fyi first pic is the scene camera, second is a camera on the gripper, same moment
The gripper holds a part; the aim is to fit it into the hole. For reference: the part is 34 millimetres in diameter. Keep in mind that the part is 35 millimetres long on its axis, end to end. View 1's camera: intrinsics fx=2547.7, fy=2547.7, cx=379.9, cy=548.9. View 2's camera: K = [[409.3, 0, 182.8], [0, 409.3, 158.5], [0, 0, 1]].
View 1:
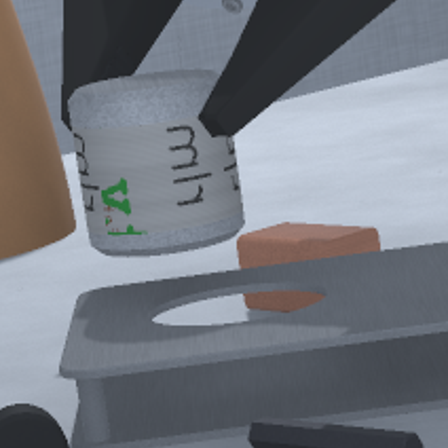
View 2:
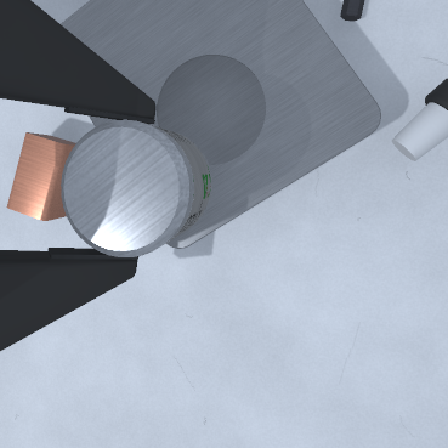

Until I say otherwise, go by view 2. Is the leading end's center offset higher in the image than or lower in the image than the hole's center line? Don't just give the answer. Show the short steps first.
Leading end at x=162, y=183, hole at x=209, y=109
Gap along the axis ≈ 10.5 mm
Pushed straight in, it lands at x=170, y=181
Its miss has a component of 71.6 px down in the image
Scale that way ≈ 2.89 px/mm
Offset = 71.6 / 2.89 = 24.8 mm
So: lower
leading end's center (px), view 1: x=169, y=241
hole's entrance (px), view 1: x=237, y=303
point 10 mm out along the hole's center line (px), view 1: x=231, y=256
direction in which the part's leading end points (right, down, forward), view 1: [0.12, 0.95, 0.30]
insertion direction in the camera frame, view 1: [0.12, 0.95, 0.30]
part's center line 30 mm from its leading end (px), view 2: x=127, y=187
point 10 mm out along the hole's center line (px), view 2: x=203, y=105
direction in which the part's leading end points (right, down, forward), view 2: [0.24, 0.02, 0.97]
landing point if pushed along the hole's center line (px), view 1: x=176, y=288
